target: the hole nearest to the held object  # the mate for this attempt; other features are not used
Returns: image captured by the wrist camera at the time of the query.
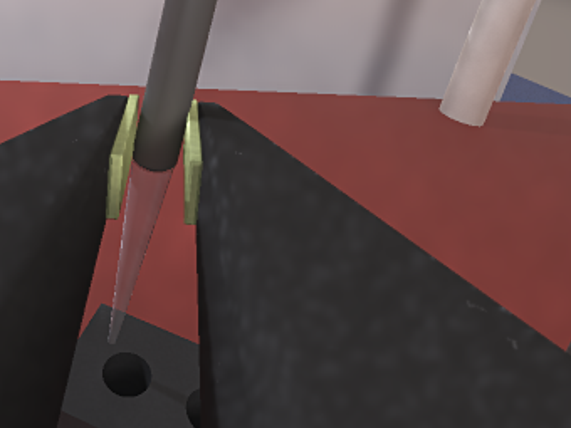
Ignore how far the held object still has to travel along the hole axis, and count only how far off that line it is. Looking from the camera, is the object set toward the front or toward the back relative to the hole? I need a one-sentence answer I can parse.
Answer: It is set toward the back.
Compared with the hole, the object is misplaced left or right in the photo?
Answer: Left
